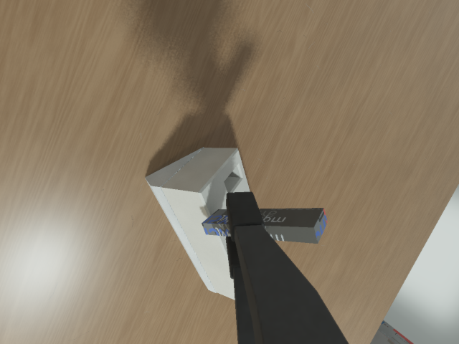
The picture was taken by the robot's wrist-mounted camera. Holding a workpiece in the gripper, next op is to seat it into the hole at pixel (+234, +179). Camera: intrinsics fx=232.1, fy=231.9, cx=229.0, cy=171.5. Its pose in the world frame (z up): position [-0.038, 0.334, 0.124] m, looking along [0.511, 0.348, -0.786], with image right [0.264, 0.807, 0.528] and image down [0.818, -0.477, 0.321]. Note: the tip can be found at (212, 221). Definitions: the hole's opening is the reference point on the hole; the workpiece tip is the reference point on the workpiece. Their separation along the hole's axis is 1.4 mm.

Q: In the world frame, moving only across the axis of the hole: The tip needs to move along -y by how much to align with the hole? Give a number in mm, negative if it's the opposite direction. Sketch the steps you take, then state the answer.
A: Move toward the bottom of the picture ≈ -30.6 mm, along [0.70, -0.63, 0.33]
Move to the far side ≈ 22.0 mm, along [0.71, 0.62, -0.33]
y: -30.6 × -0.63 + 22.0 × 0.62 = 32.9 mm
Answer: -32.9

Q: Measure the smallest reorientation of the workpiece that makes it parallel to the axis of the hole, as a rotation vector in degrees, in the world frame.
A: [0, 11, -6]

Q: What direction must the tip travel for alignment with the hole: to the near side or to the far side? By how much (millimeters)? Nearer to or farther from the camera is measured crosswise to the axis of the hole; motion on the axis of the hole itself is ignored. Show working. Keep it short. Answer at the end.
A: Tip at (212, 221), hole at (234, 179)
Gap along the axis ≈ 1.4 mm
Pushed straight in, it lands at (210, 221)
Its miss has a component of 17.2 px to the near side
Scale that way ≈ 0.78 px/mm
Offset = 17.2 / 0.78 = 22.1 mm
Answer: 22.1 mm to the far side

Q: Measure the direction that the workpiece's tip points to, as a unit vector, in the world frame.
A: [0.21, -0.46, -0.86]

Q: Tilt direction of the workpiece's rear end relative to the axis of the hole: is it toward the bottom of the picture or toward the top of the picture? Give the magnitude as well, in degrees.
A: 8 deg up

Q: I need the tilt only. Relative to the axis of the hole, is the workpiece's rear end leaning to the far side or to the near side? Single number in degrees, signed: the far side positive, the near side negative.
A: -8

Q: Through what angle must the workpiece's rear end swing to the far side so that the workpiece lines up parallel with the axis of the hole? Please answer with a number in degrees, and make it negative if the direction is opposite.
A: 8

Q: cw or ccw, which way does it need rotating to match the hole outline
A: ccw

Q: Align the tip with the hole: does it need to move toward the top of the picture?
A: yes

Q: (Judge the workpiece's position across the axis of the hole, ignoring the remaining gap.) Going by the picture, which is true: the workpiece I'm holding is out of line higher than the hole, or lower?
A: lower

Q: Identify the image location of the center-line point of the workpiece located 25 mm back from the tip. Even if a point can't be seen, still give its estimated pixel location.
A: (243, 222)

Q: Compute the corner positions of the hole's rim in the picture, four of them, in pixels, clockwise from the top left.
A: (238, 165), (242, 177), (229, 194), (225, 182)

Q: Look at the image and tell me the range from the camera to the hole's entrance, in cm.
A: 17.3 cm

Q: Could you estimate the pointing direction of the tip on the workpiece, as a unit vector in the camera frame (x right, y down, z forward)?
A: [-0.77, 0.11, 0.63]

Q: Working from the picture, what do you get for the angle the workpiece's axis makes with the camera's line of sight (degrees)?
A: 46

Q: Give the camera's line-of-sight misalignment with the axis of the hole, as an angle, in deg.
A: 59

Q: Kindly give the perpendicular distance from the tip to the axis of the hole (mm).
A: 37.7
